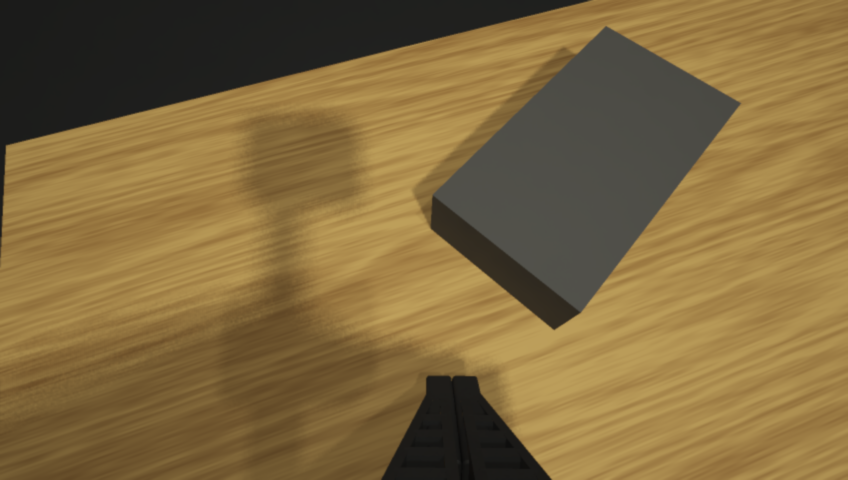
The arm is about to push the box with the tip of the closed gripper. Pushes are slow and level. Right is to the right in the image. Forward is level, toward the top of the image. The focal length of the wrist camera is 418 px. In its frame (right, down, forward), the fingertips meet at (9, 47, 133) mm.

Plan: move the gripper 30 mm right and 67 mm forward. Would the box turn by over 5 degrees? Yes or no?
Yes
